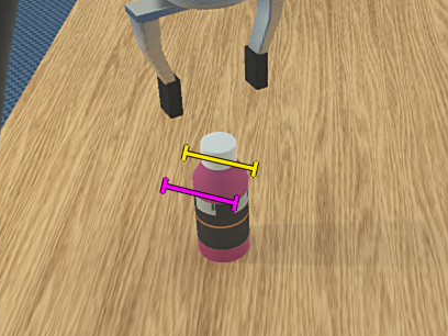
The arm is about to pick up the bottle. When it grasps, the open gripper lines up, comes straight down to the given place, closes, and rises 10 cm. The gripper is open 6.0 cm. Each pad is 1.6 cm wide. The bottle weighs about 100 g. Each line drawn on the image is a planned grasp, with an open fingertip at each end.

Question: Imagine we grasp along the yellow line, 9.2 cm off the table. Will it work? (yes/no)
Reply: yes
